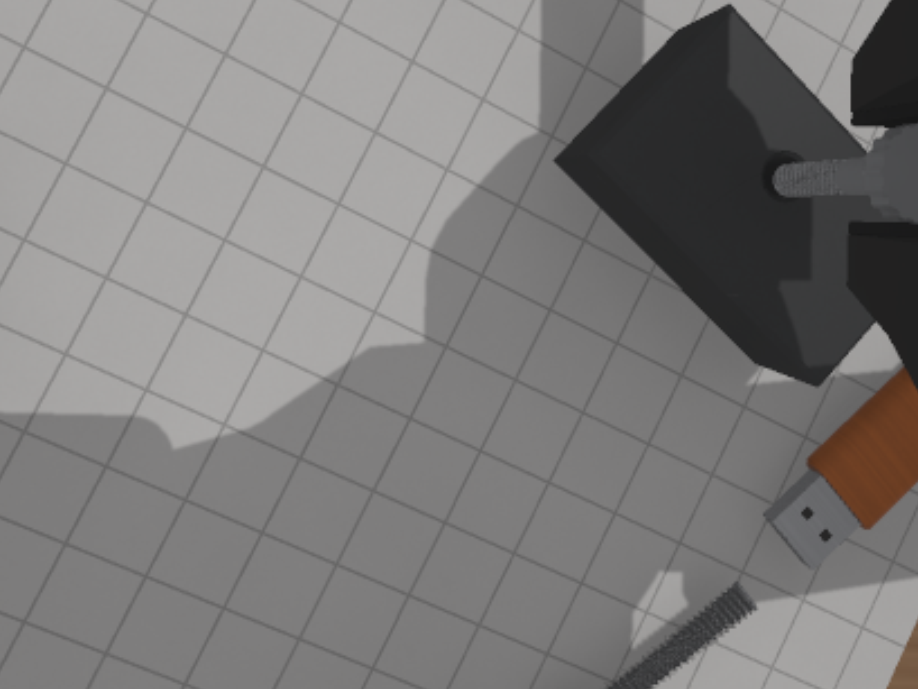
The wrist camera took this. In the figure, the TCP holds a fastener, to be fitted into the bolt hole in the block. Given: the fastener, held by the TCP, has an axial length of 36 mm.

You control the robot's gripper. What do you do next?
It's lined up and straight, so guide it straight in.
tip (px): (787, 180)
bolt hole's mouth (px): (785, 176)
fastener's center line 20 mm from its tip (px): (855, 176)
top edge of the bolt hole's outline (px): (784, 154)
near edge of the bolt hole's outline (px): (765, 177)
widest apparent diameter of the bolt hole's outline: 43 px
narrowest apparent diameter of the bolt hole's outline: 40 px
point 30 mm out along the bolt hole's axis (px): (894, 169)
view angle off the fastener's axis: 26°
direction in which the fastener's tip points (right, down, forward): [-0.20, -0.02, 0.98]
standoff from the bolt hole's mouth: 1.1 mm
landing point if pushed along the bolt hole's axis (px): (784, 180)
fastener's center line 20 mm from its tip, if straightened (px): (855, 176)
